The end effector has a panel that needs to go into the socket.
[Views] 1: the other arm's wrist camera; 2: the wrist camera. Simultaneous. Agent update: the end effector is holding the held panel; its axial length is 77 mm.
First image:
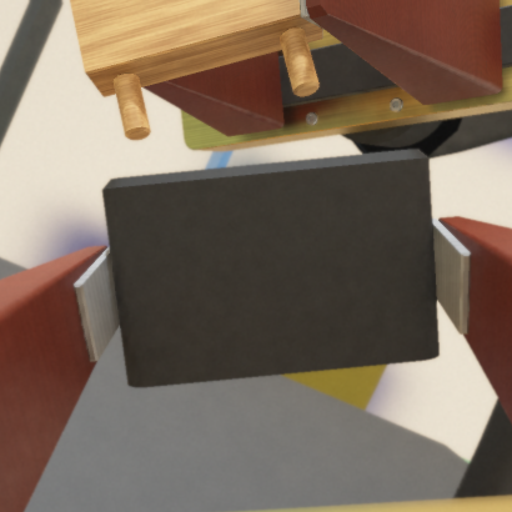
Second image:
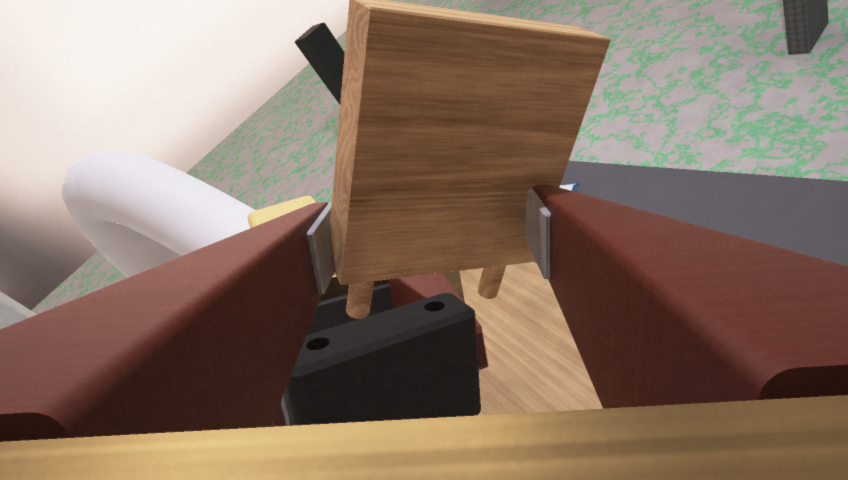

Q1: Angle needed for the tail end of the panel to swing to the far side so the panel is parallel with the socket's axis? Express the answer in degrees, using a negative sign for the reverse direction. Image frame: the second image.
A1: 13
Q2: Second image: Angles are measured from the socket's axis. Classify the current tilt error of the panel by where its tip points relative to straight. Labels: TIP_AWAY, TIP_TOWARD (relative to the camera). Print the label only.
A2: TIP_AWAY
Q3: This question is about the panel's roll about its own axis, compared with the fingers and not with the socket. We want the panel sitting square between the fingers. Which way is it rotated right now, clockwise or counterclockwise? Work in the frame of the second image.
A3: Right now it's rotated counterclockwise, by 24°.
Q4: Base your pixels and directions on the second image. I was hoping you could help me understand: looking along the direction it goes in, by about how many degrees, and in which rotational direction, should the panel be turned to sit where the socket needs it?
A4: 2° counterclockwise
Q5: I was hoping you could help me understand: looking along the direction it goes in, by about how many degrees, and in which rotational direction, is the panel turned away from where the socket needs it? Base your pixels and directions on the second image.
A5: 2° clockwise
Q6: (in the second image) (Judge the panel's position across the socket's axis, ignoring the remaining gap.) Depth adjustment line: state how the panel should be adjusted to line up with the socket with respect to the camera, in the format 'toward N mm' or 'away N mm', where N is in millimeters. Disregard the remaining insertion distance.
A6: away 16.9 mm
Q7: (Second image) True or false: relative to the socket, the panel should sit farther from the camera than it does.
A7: True
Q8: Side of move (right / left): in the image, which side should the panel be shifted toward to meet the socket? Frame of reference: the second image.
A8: Left
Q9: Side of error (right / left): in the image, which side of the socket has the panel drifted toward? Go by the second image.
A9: Right
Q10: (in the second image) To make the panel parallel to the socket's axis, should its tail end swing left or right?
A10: Left
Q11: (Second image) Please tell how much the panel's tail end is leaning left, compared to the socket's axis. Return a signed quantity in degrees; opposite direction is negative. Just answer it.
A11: -14
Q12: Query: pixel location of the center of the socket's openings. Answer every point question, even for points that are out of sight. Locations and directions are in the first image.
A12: (261, 165)
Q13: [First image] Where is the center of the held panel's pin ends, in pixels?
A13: (222, 113)
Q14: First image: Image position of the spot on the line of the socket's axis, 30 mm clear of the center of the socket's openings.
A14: (247, 13)
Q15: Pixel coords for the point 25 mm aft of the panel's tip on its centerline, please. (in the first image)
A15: (199, 19)
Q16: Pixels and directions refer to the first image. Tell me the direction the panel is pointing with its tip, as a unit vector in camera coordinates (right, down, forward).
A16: [0.23, 0.96, -0.15]
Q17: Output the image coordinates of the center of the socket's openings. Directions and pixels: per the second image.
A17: (379, 324)
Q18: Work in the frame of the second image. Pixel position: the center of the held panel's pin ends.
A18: (426, 302)
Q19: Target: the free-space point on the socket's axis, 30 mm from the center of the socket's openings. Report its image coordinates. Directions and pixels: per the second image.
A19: (367, 238)
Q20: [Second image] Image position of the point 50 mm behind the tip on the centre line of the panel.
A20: (462, 139)
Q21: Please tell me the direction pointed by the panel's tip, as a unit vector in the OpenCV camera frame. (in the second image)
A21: [-0.17, 0.84, 0.51]
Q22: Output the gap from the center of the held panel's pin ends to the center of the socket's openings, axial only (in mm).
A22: 14.3 mm
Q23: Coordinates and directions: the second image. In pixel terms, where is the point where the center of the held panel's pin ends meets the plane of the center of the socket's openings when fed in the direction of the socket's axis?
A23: (430, 345)
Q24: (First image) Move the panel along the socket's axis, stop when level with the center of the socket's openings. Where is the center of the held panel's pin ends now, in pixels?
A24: (228, 174)
